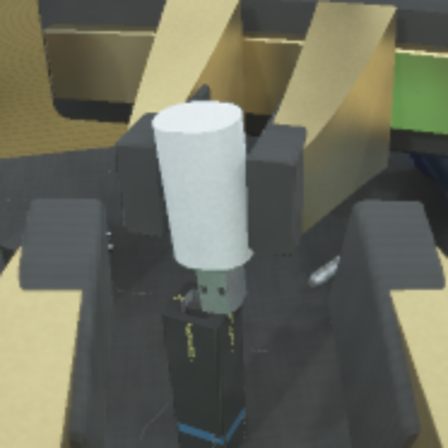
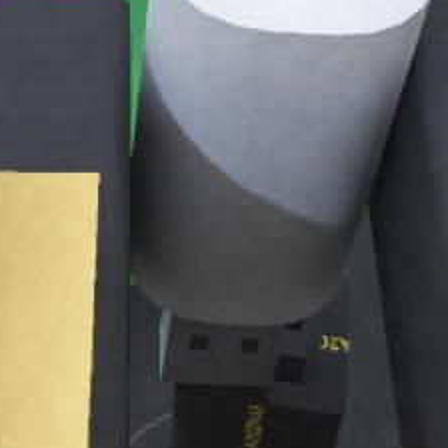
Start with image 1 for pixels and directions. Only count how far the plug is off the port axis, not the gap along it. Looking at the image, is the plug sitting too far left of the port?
No
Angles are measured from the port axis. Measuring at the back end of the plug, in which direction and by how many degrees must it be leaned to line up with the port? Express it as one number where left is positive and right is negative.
-3°
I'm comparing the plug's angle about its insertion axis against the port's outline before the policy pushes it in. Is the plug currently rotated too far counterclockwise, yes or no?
Yes.
